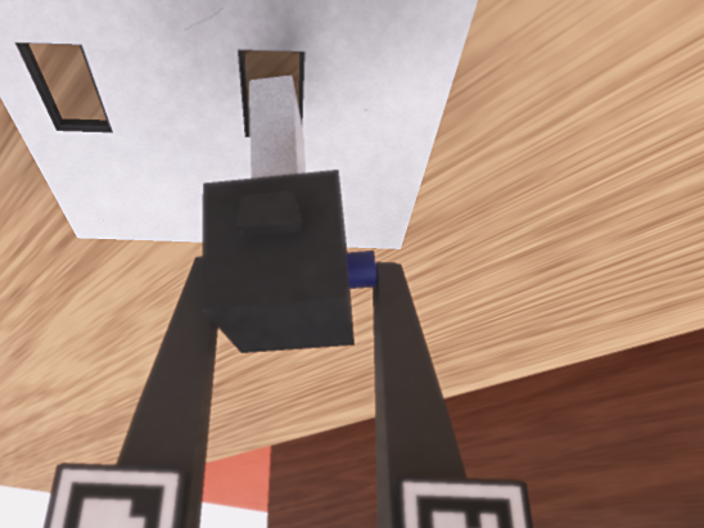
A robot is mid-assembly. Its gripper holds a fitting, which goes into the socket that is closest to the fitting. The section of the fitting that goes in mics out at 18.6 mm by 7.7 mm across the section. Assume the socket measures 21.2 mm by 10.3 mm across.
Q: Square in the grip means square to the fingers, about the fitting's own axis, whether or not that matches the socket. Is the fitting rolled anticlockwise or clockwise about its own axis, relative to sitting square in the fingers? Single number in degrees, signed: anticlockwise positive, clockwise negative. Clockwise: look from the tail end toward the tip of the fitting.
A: 7.4

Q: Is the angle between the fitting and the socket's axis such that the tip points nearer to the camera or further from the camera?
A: Nearer

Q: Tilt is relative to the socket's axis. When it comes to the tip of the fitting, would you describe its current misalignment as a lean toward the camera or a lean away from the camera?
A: Toward

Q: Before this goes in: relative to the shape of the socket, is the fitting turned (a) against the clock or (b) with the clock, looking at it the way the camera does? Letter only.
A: a

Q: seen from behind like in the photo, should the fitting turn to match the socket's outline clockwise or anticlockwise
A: clockwise

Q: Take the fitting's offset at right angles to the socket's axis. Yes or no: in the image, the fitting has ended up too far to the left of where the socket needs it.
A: No

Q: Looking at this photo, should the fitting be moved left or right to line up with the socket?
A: It should be moved left.

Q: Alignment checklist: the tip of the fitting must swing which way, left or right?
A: right

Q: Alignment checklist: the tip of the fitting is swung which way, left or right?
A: left

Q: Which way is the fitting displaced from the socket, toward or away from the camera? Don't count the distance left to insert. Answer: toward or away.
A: toward

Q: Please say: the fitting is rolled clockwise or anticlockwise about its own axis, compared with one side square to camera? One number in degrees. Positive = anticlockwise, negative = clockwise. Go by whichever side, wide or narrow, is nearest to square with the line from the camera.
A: 7.0

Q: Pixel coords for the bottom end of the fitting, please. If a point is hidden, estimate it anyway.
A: (278, 107)

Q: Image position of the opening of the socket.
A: (272, 98)

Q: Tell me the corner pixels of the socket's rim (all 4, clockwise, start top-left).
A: (243, 53), (299, 55), (297, 135), (249, 134)

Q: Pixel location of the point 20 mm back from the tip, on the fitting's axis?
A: (282, 202)

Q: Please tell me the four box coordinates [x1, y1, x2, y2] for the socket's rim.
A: [243, 53, 299, 135]

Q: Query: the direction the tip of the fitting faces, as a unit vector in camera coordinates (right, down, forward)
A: [-0.04, -0.94, 0.35]

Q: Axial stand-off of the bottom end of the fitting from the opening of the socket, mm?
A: 5.5 mm

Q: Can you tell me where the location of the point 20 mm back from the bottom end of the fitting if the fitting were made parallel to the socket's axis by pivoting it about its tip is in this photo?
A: (273, 193)

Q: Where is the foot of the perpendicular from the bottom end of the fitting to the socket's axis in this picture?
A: (271, 118)

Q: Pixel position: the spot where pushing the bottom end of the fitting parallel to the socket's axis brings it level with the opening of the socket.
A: (279, 86)
